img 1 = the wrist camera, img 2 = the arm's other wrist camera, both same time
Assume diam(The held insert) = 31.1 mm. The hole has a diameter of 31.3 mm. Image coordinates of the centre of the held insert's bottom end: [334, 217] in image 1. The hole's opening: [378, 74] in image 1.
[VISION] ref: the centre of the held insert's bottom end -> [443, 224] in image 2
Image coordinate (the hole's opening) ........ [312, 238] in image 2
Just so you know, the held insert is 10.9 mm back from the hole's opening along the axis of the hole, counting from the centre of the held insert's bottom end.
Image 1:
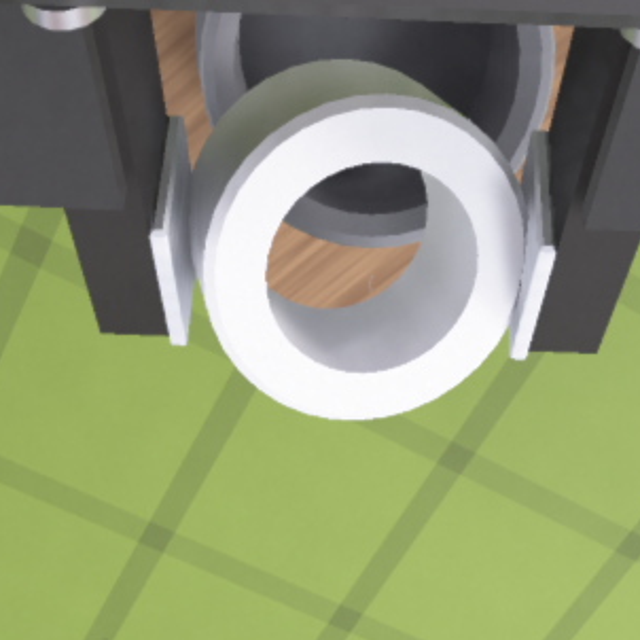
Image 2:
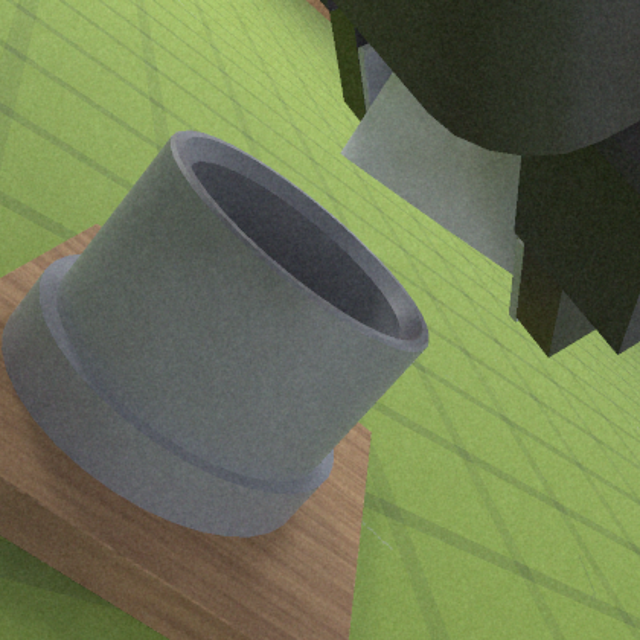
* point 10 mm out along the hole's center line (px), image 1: [386, 91]
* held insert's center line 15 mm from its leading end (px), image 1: [368, 266]
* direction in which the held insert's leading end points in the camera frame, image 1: [-0.21, -0.53, 0.82]
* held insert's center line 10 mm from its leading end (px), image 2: [487, 158]
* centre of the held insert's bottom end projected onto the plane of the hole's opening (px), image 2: [388, 286]
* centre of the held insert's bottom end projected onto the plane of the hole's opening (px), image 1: [330, 190]

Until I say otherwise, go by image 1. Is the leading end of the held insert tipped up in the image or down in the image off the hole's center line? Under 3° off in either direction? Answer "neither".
neither

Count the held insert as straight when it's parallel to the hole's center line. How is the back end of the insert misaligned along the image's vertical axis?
Tilted down

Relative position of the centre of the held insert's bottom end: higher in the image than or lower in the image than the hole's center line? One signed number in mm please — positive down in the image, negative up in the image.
+12.3

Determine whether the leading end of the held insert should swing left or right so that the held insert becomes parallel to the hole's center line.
right

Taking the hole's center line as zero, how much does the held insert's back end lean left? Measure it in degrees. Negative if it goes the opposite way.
-10
